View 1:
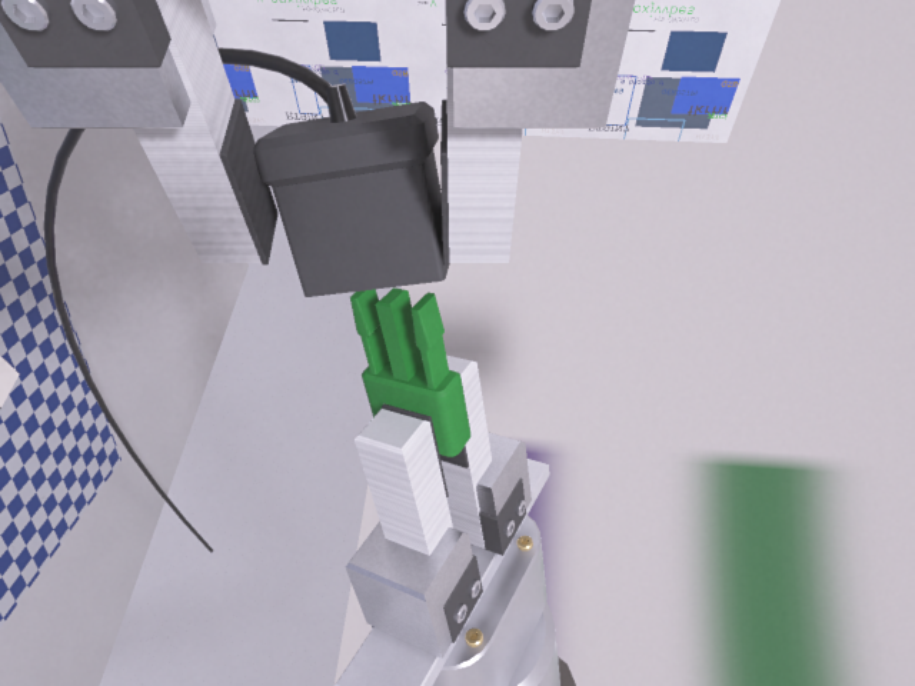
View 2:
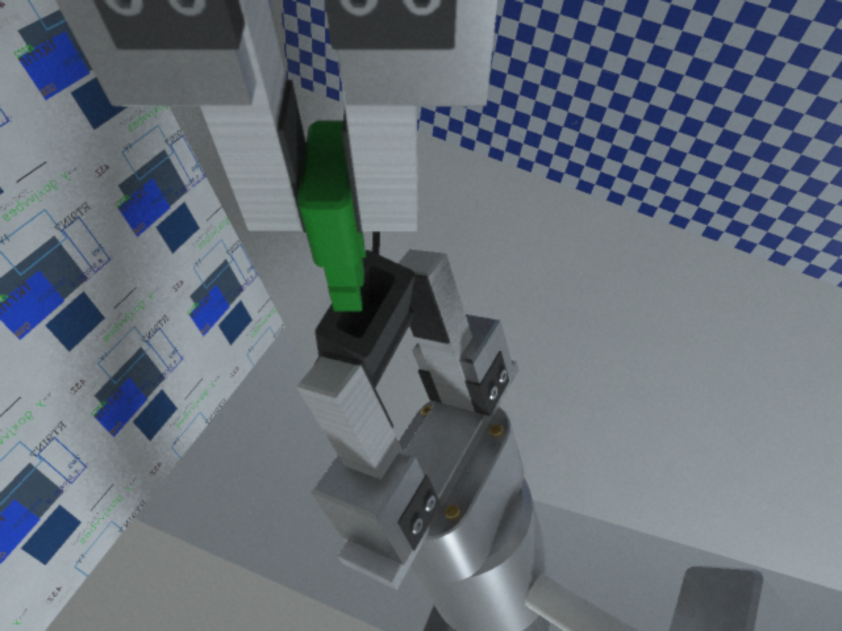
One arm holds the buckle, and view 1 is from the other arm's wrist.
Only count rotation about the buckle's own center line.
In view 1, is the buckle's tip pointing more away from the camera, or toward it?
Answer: toward
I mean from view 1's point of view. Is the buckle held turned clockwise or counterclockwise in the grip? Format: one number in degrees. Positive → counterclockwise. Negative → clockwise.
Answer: 0
